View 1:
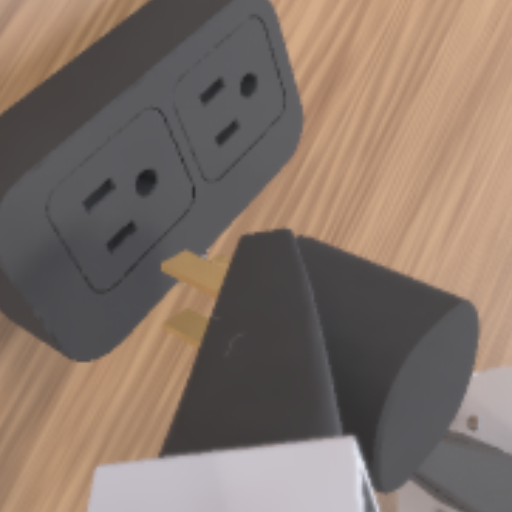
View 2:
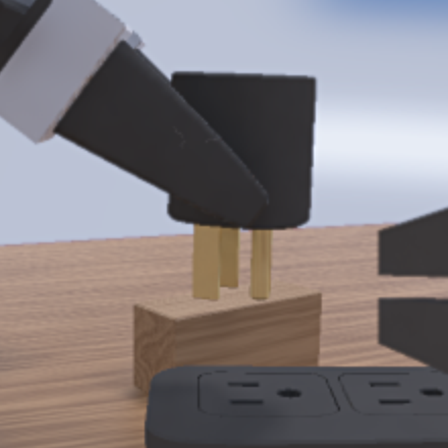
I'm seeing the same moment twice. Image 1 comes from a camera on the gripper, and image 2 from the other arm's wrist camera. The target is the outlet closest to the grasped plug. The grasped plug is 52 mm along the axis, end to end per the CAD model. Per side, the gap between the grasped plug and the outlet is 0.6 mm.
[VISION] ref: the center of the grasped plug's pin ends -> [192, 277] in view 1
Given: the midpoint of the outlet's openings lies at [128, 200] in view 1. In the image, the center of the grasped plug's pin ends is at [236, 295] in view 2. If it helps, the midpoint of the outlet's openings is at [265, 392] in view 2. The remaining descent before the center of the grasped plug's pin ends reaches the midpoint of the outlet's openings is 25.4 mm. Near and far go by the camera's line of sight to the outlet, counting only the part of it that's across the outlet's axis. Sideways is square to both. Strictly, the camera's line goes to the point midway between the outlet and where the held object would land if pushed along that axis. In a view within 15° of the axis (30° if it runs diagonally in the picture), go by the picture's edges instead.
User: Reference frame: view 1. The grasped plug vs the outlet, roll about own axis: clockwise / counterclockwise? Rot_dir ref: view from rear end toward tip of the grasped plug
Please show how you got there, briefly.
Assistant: Across its tip, its midline runs from [191, 245] to [193, 308]
Matched to the outlet, that would run from [181, 253] to [203, 300]
So it's rolled about 23° clockwise
Answer: clockwise

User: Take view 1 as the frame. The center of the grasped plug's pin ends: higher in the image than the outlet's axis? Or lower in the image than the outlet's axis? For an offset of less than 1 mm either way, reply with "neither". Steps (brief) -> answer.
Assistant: Tip at [192, 277], outlet at [128, 200]
Gap along the axis ≈ 25.4 mm
Pushed straight in, it lands at [106, 235]
Its miss has a component of 41.0 px toward the bottom of the picture
Scale that way ≈ 4.81 px/mm
Offset = 41.0 / 4.81 = 8.5 mm
Answer: lower

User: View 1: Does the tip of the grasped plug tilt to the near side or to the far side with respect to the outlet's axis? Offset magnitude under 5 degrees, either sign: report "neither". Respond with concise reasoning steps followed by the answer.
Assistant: If it were straight, the grasped plug would be seen about 52° from end-on
It's seen about 53° from end-on
Its rear end leans 53 - 52 = 1° to the far side, so its tip points to the near side
Answer: neither

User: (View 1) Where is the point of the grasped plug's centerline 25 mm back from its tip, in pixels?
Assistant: [296, 328]

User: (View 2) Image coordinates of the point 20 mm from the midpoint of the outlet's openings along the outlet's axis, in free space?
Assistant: [268, 314]

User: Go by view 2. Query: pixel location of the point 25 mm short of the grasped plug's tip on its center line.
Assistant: [239, 189]

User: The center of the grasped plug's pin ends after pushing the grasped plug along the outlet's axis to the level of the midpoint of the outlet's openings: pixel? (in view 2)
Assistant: [233, 396]
